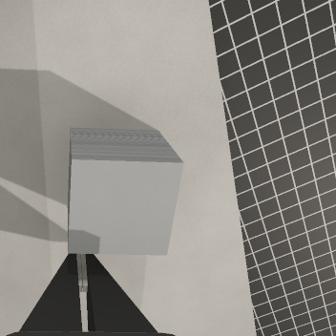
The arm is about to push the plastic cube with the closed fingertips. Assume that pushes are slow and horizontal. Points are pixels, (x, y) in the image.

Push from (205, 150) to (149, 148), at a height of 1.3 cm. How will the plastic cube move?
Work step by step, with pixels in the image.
In the image, it goes mostly left.
The center of mass is at (116, 188). Projected to the push's height, it's at (114, 181).
The push's line passes above the center of mass.
Pushing left, above the center of mass, turns it counterclockwise.
Answer: It slides, and turns counterclockwise by about 20° (seen from above).
